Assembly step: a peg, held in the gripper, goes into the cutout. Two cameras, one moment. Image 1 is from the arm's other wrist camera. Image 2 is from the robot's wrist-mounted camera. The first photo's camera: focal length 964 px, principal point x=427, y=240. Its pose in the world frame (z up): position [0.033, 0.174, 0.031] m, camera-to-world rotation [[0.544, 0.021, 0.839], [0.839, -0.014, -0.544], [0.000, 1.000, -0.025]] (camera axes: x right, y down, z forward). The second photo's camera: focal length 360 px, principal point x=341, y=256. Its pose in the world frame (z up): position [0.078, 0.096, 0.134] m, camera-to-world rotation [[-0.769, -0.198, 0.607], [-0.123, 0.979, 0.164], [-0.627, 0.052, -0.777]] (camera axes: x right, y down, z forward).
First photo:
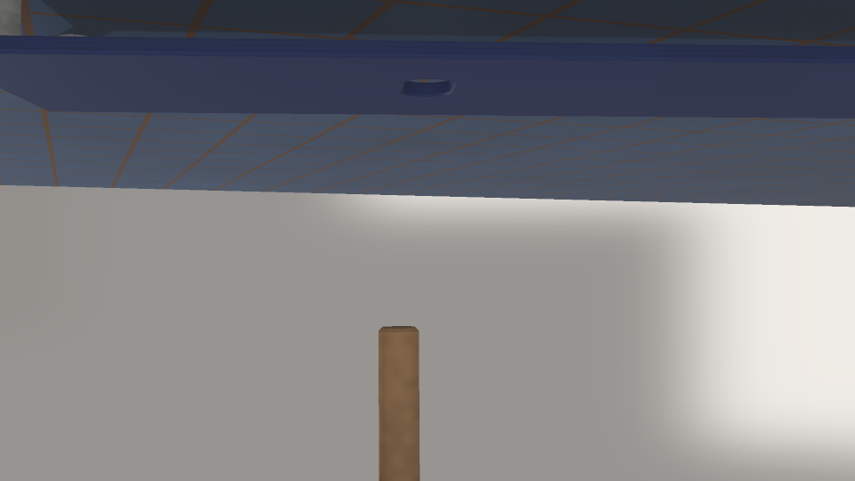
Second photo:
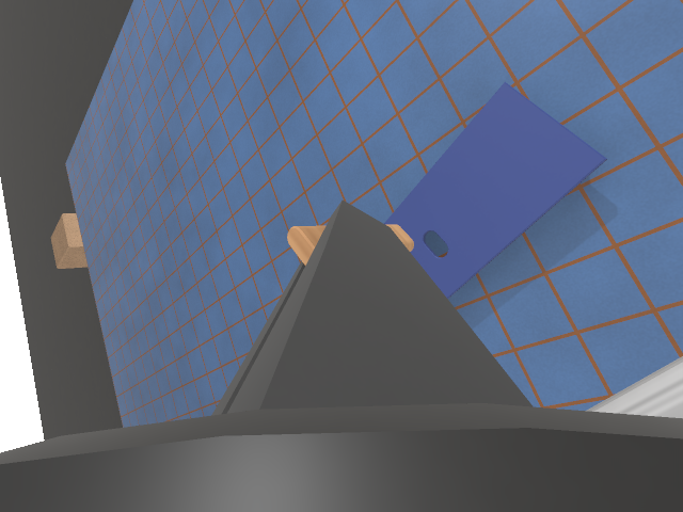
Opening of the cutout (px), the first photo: x=427, y=88
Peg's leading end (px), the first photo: x=398, y=327
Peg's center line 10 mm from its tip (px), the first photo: x=399, y=409
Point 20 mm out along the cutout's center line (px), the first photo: x=428, y=250
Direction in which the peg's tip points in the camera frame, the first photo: [-0.01, -1.00, 0.06]
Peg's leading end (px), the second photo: x=401, y=238
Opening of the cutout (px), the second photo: x=435, y=244
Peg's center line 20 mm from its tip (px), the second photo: x=364, y=241
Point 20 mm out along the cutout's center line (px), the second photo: x=408, y=245
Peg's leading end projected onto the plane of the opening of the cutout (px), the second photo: x=441, y=237
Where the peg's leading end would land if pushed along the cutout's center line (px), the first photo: x=398, y=88
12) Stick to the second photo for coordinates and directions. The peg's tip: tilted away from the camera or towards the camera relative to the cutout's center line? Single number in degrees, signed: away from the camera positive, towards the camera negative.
1
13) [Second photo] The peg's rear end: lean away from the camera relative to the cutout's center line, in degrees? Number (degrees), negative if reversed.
-1
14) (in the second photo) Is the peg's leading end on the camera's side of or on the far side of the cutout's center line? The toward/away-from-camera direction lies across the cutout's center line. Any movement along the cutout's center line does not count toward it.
Camera's side
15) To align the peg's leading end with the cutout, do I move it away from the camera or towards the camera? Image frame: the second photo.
Away
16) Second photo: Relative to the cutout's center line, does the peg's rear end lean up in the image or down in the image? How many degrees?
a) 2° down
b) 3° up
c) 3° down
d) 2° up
a
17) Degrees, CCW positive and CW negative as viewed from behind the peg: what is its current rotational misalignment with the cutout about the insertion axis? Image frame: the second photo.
2°
